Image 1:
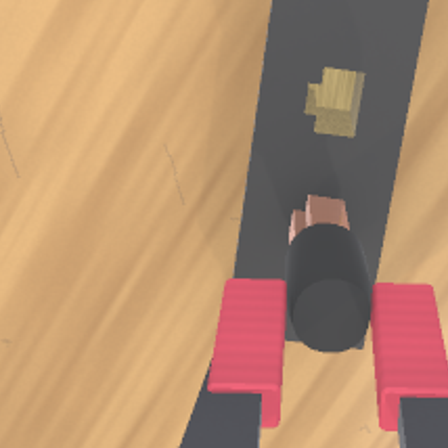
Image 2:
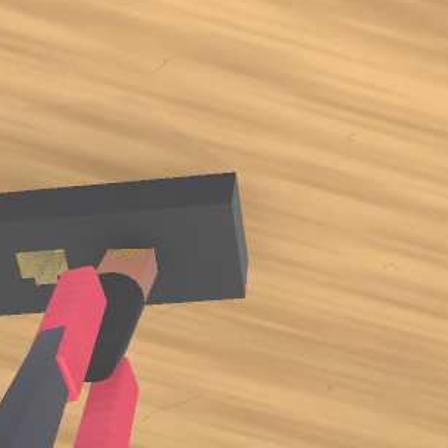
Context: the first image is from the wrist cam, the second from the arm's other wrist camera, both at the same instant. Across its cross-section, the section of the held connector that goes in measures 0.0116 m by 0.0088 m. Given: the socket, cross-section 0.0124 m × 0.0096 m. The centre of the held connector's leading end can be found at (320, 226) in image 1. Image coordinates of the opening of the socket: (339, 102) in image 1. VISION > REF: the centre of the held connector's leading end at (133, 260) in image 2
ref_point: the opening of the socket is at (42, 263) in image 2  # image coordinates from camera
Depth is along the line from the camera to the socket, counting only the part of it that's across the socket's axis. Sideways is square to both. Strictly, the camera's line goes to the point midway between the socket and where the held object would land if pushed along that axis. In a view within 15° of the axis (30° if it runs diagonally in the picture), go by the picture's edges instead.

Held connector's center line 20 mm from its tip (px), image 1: (326, 272)
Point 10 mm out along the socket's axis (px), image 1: (341, 121)
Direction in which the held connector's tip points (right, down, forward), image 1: [-0.07, -0.25, 0.97]
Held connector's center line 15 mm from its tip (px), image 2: (115, 296)
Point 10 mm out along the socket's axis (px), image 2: (28, 287)
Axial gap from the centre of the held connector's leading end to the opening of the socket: 1.7 mm
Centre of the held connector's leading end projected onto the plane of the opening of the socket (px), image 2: (134, 256)
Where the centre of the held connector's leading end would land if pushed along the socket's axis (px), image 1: (320, 222)
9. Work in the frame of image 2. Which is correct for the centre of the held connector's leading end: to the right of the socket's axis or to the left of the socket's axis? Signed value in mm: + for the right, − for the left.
19.9
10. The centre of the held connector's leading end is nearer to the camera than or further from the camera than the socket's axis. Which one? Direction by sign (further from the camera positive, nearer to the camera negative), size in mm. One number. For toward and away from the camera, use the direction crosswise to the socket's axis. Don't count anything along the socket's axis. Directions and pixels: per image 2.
-13.0
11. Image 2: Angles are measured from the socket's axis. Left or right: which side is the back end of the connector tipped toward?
Left
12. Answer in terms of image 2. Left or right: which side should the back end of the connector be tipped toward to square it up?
Right
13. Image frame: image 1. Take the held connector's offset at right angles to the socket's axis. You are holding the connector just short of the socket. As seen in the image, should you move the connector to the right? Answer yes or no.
Yes
